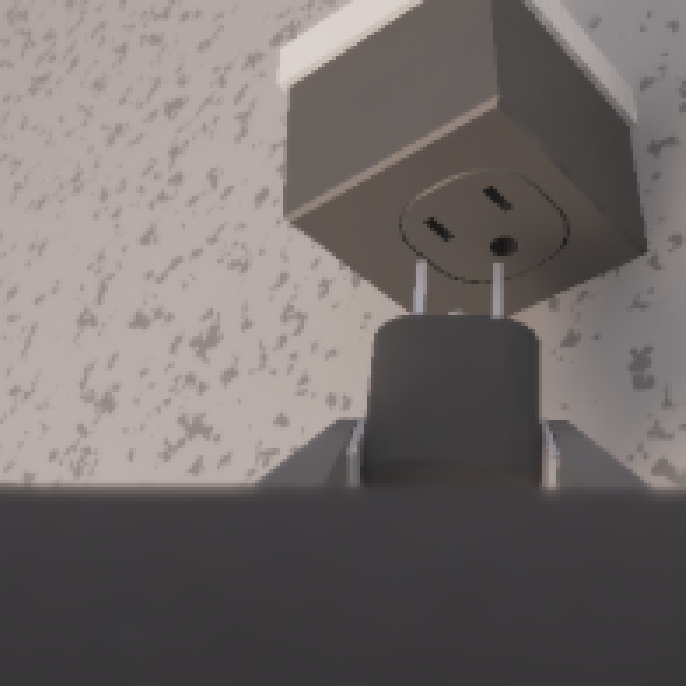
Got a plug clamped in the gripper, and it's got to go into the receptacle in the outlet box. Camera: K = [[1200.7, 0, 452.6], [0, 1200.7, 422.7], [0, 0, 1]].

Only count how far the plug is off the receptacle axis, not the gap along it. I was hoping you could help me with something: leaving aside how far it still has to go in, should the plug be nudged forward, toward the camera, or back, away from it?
forward

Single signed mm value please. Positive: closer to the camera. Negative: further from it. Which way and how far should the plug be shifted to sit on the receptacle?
2

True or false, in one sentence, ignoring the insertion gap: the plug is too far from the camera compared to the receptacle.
True, it is too far from the camera.

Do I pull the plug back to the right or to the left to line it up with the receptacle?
right

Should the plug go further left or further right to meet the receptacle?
right

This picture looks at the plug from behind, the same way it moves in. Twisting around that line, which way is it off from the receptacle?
Clockwise.

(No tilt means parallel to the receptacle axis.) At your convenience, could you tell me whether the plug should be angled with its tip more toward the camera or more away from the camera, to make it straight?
Toward

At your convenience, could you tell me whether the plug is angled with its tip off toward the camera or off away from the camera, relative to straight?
Away

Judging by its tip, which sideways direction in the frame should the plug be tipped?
Left

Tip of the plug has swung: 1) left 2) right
2
